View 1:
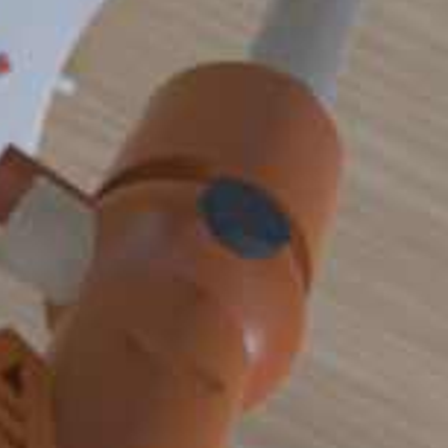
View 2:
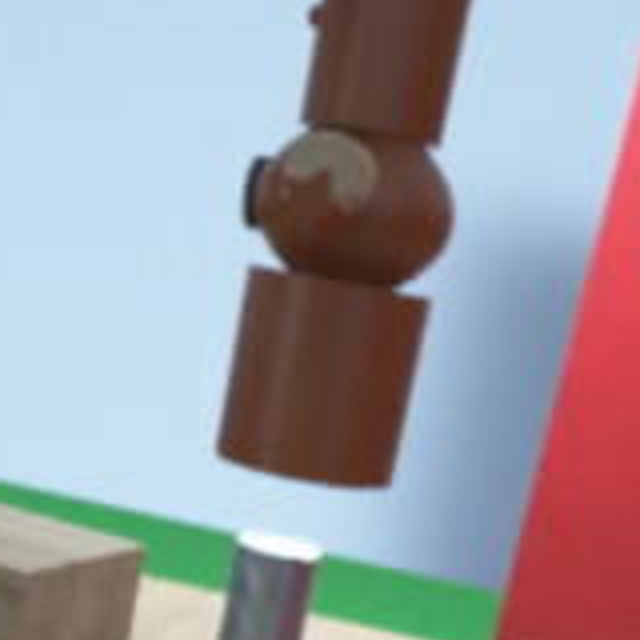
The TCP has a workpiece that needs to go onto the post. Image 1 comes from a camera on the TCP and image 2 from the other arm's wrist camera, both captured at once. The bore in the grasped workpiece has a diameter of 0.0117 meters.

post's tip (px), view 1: (271, 116)
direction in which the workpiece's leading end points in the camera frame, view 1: [0.27, -0.44, 0.86]
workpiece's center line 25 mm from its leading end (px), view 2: (342, 270)
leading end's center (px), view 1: (236, 158)
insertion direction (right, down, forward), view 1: [0.27, -0.44, 0.85]
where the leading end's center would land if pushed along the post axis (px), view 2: (286, 549)
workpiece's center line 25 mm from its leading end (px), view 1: (189, 269)

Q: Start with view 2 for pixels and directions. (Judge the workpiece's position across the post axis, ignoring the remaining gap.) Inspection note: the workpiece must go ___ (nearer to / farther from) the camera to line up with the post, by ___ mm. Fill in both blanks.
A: Farther from, 1.8 mm

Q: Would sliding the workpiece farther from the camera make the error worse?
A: No
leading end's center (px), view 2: (302, 469)
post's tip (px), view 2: (279, 545)
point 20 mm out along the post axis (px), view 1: (239, 196)
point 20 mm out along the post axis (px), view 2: (309, 394)

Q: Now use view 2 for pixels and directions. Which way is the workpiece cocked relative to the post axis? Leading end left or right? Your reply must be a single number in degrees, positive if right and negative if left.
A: 0
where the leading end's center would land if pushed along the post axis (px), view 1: (253, 117)
